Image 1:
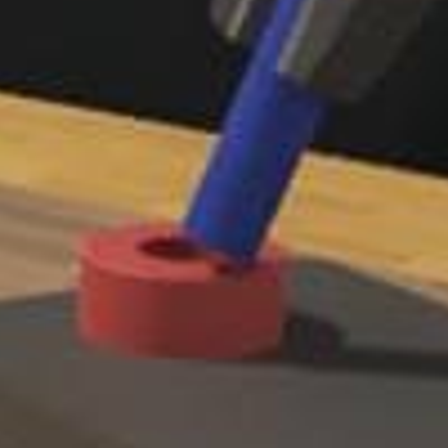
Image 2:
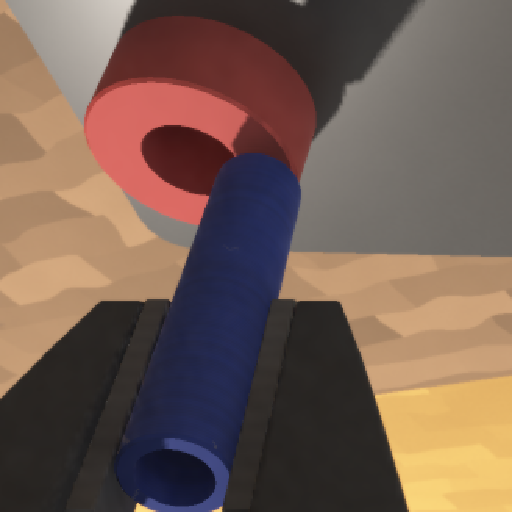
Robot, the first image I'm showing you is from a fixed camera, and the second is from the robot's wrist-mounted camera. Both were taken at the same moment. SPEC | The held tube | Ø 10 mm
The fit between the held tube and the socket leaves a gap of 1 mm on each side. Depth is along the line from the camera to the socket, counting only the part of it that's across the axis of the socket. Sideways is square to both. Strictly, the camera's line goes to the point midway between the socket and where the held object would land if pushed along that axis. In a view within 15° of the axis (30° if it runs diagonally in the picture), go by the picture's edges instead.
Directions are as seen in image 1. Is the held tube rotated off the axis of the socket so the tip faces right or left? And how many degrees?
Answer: left, 20 degrees
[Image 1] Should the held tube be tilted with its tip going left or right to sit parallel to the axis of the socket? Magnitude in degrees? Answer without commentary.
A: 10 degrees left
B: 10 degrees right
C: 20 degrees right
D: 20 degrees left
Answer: C
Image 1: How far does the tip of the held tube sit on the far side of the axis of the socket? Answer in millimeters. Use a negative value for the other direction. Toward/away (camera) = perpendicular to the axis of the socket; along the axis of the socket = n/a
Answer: -8.0
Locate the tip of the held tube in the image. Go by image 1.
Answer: [218, 242]
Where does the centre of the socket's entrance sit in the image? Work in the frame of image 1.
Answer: [183, 248]
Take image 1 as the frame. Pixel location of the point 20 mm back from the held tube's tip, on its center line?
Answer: [285, 92]
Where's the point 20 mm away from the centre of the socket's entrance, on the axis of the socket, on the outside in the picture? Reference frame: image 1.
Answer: [192, 91]
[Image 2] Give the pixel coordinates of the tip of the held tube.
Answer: [258, 191]
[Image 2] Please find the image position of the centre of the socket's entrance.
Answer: [191, 161]
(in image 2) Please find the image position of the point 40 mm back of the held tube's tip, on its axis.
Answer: [189, 427]
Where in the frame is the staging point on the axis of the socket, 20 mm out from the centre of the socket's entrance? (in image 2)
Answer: [139, 297]
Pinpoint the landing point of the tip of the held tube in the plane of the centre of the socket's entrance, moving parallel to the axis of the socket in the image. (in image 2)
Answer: [265, 171]
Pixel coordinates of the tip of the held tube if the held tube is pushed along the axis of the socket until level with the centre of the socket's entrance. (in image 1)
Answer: [216, 268]
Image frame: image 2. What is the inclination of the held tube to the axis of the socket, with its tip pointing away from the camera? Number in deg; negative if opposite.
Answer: 20
